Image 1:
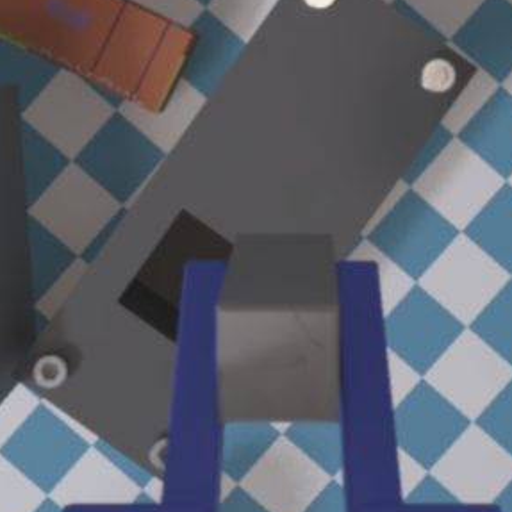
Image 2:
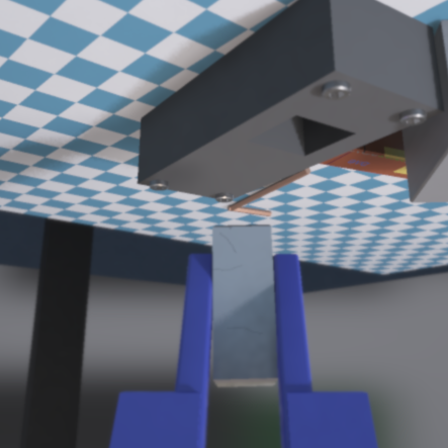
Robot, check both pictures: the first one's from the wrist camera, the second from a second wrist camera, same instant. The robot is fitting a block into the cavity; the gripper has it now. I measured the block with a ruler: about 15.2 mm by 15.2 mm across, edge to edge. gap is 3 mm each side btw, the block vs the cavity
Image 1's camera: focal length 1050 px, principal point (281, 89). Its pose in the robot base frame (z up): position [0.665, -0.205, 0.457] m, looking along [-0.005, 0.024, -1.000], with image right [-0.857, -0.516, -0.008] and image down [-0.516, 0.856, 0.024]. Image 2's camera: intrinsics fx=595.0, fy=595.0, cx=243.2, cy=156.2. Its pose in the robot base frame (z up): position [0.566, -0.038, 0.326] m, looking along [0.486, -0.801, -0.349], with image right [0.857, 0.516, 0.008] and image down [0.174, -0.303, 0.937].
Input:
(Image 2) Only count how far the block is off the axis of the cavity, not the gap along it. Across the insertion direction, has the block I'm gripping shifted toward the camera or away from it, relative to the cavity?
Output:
It has shifted away from the camera.

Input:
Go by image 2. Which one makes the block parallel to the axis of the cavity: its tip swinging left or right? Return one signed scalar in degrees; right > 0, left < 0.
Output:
1

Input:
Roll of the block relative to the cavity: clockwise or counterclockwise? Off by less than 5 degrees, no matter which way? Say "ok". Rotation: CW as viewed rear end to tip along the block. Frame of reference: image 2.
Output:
counterclockwise

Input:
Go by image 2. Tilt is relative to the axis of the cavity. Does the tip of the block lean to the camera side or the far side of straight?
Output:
It leans to the far side, by 4°.
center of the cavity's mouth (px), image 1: (196, 288)
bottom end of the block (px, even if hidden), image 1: (284, 279)
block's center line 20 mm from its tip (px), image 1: (281, 318)
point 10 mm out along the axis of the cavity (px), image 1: (191, 300)
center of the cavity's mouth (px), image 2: (300, 137)
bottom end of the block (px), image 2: (241, 232)
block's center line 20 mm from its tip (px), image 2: (243, 307)
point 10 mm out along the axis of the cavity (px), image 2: (302, 171)
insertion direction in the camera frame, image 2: [-0.01, -0.94, 0.35]
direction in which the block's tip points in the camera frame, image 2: [-0.03, -0.91, 0.42]
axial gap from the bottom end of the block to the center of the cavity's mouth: 25.1 mm
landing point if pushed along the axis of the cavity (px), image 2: (241, 146)
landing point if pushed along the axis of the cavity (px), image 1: (285, 251)
